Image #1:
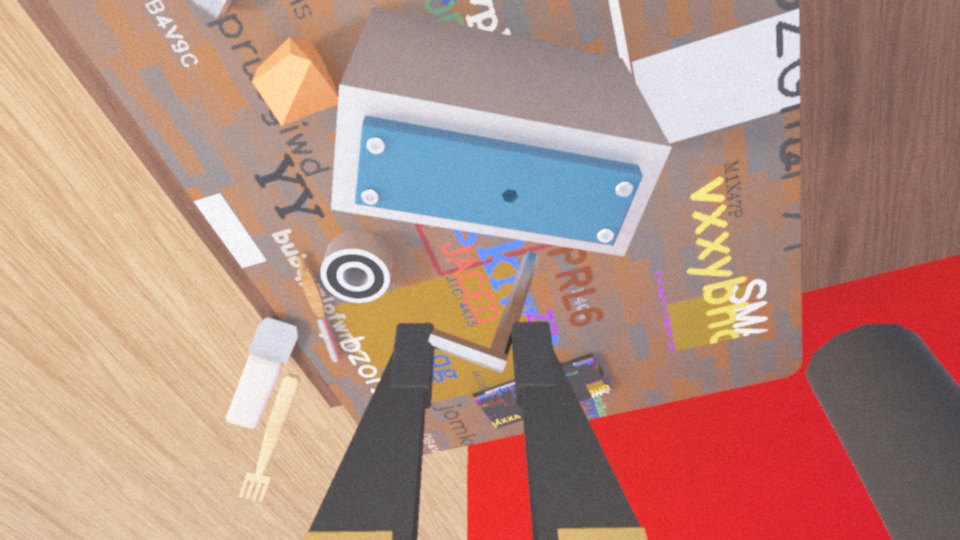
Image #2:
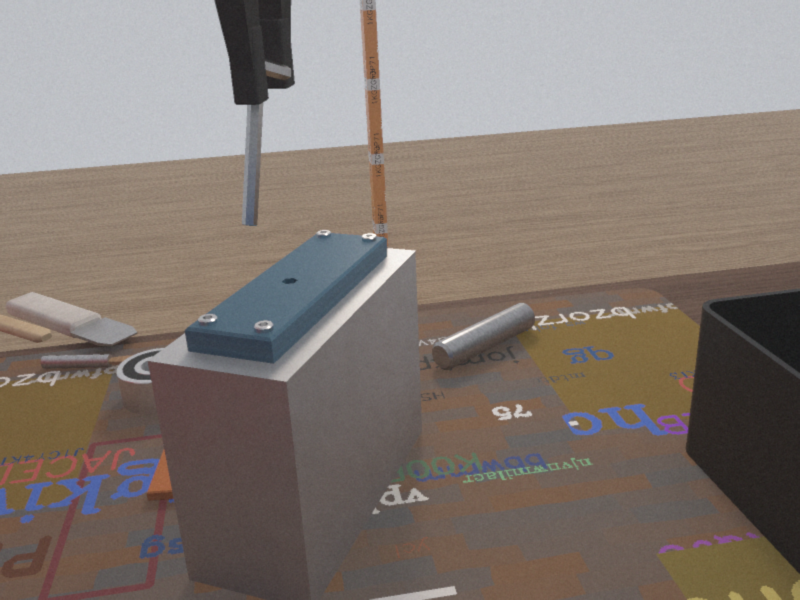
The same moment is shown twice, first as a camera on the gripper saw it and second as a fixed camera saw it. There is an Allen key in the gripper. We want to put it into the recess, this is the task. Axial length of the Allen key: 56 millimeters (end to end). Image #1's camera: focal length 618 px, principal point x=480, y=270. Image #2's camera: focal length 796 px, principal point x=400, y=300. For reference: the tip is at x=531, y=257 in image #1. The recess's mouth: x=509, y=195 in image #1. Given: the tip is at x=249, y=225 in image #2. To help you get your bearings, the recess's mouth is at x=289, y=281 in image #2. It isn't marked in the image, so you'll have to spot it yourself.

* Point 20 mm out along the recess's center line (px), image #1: x=513, y=227
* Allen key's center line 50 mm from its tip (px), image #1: x=498, y=352
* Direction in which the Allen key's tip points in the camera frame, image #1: [0.25, -0.54, 0.81]
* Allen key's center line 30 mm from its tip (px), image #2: x=253, y=136
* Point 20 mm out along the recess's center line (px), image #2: x=283, y=228
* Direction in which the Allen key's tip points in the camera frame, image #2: [-0.08, 0.98, 0.16]
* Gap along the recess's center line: 23 mm
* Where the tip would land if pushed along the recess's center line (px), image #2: x=257, y=287
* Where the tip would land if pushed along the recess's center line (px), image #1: x=526, y=219
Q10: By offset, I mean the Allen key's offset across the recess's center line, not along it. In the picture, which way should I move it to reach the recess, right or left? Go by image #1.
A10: left
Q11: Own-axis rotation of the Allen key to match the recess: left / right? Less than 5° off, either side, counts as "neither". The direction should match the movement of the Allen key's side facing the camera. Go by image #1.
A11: neither
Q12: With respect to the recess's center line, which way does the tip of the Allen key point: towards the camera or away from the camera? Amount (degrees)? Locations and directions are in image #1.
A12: Away, 7°
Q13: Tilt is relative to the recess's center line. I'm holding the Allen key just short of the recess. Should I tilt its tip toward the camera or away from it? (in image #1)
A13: Toward the camera.
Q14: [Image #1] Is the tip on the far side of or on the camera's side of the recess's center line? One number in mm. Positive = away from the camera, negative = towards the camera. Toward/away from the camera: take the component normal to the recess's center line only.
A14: 11
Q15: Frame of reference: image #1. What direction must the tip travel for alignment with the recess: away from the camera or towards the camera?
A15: Towards
